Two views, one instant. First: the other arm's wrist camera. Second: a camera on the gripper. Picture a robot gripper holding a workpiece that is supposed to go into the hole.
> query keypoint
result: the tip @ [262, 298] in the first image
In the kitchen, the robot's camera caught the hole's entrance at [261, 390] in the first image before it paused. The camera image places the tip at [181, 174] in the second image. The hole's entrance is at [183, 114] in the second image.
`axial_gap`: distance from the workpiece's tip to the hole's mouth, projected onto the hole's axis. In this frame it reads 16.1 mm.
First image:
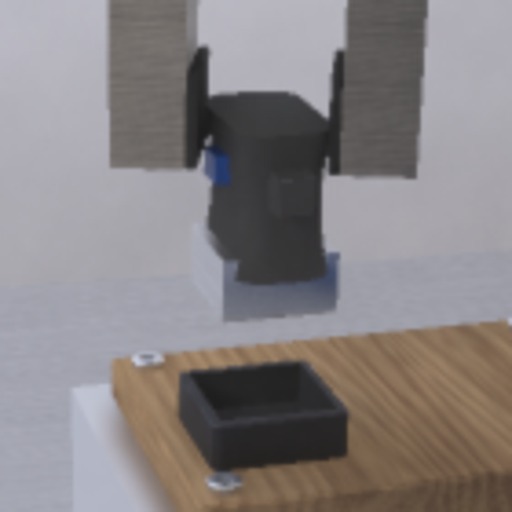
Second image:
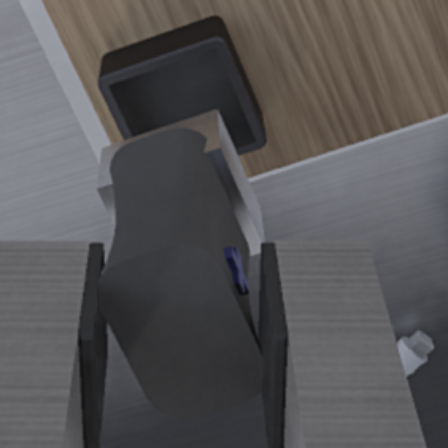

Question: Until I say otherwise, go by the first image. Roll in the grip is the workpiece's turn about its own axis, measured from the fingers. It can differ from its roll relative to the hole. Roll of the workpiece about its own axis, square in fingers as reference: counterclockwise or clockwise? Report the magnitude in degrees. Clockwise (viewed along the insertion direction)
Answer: 21.1° counterclockwise
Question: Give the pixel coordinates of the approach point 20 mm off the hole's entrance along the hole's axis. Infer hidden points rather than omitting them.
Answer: [264, 275]
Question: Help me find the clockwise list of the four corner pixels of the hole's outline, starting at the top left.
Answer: [188, 373], [300, 362], [337, 408], [220, 421]
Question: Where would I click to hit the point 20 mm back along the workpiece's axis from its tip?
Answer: [265, 176]
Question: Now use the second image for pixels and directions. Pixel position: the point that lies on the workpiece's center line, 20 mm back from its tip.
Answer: [182, 272]
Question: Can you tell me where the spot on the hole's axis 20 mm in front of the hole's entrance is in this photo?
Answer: [183, 191]
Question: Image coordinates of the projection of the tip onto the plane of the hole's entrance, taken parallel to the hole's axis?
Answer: [181, 113]
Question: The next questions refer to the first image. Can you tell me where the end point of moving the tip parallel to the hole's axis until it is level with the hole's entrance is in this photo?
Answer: [260, 390]
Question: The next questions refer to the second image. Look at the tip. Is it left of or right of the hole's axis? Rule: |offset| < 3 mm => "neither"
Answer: neither
